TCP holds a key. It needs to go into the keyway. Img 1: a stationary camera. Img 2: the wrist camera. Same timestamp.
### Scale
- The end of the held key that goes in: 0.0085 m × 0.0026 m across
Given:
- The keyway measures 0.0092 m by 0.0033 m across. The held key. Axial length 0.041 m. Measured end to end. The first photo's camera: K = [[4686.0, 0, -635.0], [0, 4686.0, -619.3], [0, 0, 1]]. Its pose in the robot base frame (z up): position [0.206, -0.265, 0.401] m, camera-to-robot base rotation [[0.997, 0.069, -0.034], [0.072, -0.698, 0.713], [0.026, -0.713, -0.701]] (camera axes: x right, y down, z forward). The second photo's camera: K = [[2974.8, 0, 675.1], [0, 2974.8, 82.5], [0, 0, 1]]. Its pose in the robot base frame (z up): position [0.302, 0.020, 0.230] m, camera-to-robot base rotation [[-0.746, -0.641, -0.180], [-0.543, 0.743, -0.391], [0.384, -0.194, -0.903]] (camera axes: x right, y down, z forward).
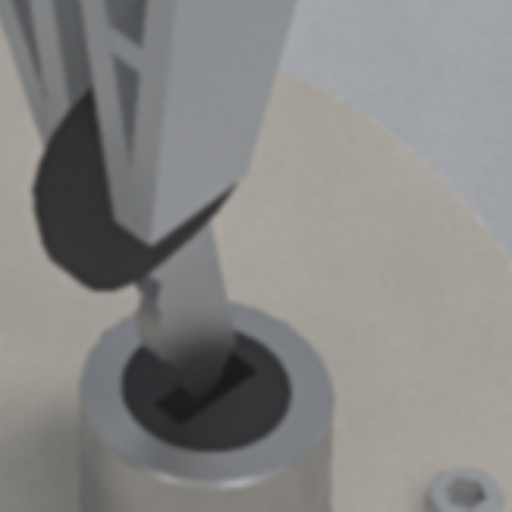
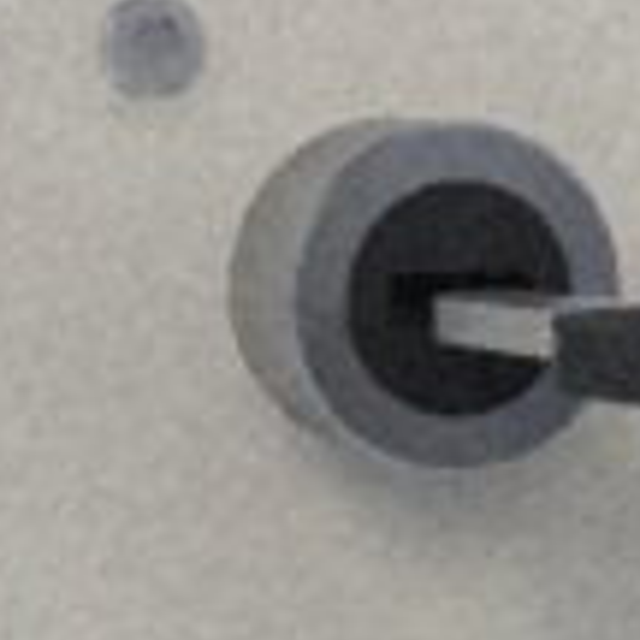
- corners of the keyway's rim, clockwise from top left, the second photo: [387, 273], [531, 269], [531, 323], [387, 328]
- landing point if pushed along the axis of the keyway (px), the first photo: [194, 386]
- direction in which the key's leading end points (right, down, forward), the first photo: [0.24, 0.72, 0.65]
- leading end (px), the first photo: [194, 383]
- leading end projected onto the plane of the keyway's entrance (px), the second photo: [469, 310]
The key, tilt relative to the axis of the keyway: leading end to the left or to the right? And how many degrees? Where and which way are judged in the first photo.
7.7° right
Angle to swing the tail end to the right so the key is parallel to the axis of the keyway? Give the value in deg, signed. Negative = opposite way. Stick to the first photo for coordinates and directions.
7.7
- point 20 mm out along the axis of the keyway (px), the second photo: [579, 324]
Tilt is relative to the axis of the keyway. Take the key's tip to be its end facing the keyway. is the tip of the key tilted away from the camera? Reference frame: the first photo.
yes
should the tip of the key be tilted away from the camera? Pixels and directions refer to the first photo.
no
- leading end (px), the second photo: [471, 311]
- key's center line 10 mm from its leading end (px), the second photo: [558, 323]
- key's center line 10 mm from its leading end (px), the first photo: [179, 314]
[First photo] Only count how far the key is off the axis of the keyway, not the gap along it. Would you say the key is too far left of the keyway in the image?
Yes
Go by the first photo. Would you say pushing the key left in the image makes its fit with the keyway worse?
Yes
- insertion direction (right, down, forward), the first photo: [0.09, 0.81, 0.58]
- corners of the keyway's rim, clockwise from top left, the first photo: [153, 404], [230, 350], [258, 372], [180, 426]
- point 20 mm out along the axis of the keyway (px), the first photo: [208, 222]
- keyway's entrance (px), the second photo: [460, 298]
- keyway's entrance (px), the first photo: [205, 388]
